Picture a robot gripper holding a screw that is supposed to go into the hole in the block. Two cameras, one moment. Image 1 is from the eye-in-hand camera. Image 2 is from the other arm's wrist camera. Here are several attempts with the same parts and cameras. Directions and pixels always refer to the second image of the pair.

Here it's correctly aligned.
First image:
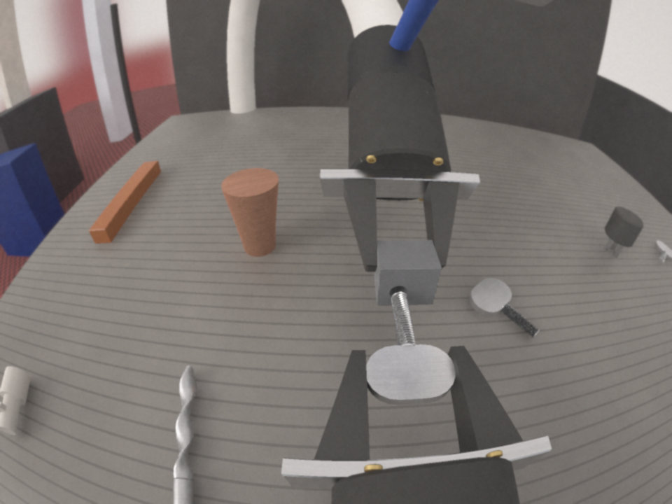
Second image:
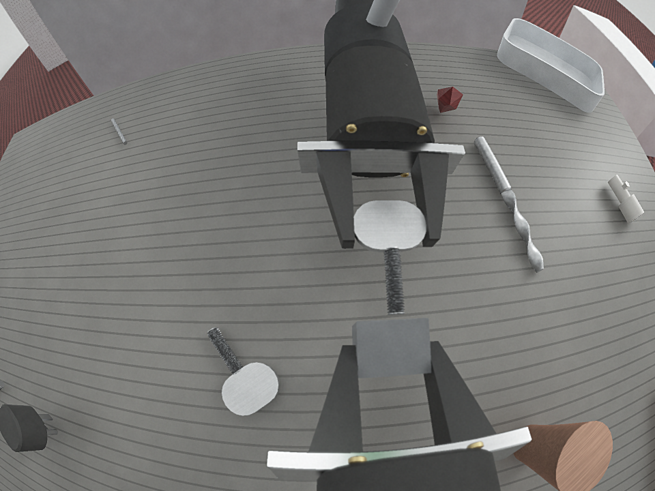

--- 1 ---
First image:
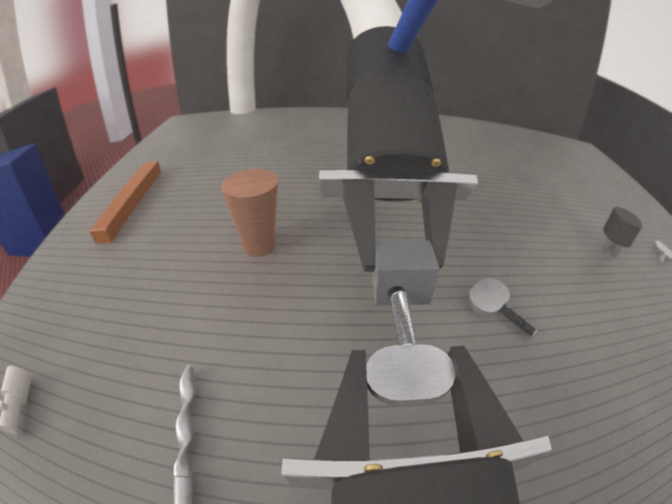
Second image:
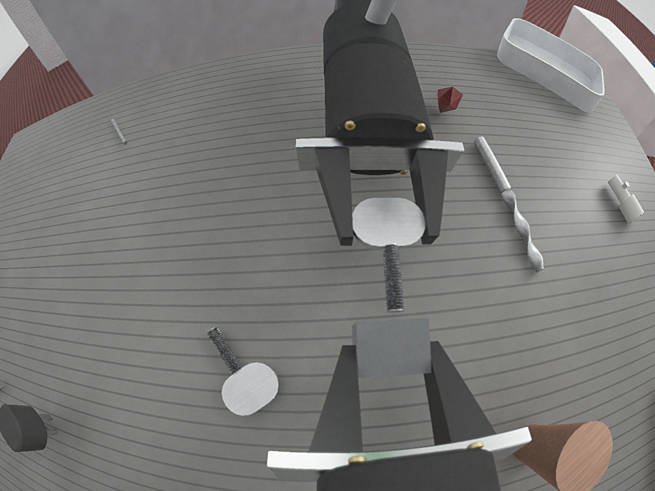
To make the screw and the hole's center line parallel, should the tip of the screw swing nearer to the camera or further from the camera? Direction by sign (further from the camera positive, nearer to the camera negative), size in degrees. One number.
1

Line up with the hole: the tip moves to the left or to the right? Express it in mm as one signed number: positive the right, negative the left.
0.2

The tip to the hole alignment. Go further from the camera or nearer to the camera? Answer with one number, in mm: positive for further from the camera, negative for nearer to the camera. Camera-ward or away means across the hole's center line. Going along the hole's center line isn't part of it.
1.7

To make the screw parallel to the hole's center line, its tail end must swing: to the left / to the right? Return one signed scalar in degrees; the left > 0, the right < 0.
0
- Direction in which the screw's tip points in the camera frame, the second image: [0.02, 0.94, -0.34]

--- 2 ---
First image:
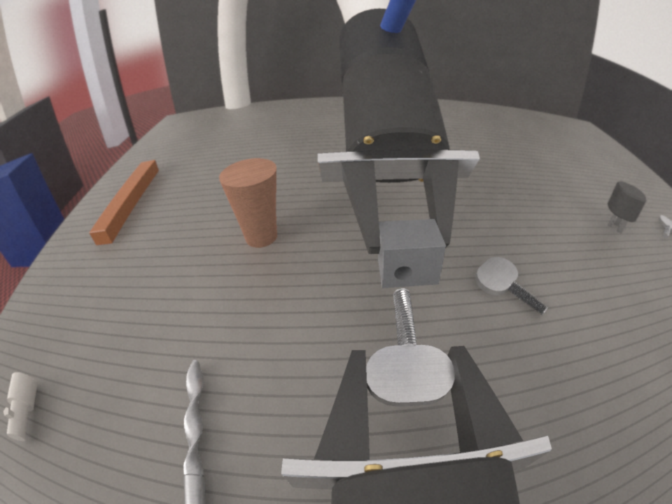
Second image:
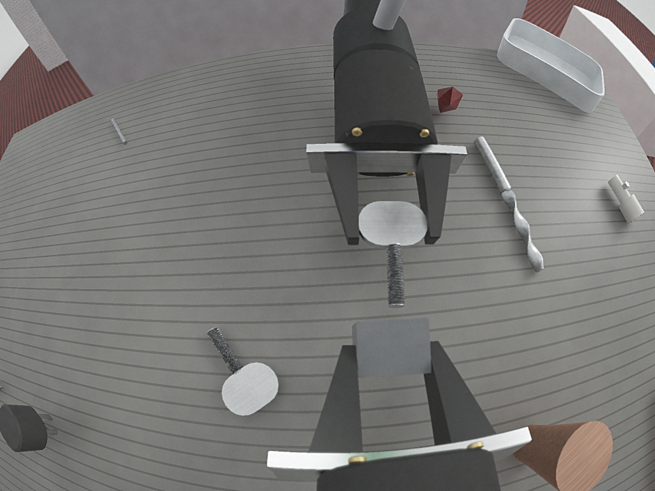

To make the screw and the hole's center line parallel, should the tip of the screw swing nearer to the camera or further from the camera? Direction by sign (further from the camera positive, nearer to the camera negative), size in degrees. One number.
4

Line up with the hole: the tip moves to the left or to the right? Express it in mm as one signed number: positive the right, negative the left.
-0.3

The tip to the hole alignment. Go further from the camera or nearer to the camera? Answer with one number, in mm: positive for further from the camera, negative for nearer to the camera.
-5.8

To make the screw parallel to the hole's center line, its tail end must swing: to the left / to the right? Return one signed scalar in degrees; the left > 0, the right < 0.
2
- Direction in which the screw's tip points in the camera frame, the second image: [-0.03, 0.92, -0.38]
